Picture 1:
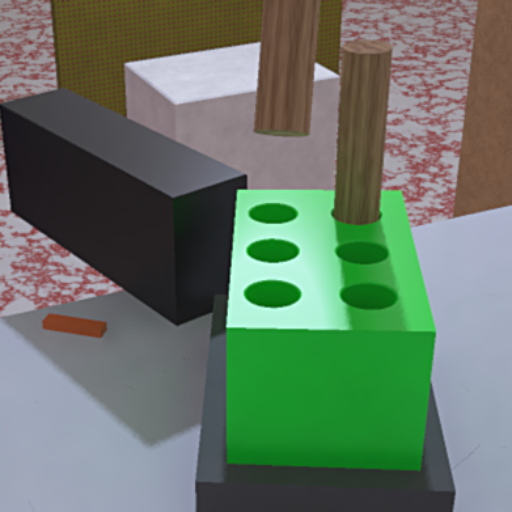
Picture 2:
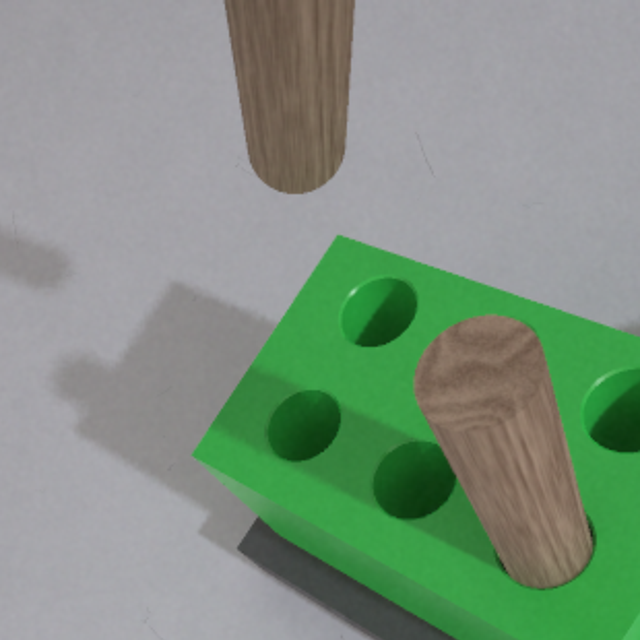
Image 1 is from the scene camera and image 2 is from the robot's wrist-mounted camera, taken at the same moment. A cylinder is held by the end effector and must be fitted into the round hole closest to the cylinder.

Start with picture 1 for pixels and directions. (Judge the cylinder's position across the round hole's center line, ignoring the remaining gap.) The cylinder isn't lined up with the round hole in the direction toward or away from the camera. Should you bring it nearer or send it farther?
Nearer
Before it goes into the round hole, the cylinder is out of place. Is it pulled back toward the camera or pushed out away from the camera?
Pushed out
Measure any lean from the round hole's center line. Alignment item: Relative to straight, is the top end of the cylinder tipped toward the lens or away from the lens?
The top end is tipped 28° away from the lens.
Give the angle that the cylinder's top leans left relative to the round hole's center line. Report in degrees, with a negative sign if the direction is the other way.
-3
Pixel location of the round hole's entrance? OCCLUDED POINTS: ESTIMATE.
(272, 293)
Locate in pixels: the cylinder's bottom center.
(281, 133)
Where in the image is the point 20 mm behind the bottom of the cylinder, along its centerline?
(286, 73)
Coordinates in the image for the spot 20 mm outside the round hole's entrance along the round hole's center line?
(273, 244)
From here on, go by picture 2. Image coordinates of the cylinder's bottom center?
(296, 144)
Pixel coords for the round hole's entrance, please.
(377, 310)
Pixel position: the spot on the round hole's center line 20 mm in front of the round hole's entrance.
(351, 261)
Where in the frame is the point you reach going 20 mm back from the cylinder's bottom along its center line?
(293, 84)
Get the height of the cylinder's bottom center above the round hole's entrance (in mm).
60
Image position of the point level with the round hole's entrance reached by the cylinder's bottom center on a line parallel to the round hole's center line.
(387, 321)
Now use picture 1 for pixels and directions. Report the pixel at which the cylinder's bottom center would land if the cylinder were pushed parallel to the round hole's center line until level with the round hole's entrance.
(277, 287)
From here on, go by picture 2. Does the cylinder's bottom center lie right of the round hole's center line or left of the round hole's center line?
Right
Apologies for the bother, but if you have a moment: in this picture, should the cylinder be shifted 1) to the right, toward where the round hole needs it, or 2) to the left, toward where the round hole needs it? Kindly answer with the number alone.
2
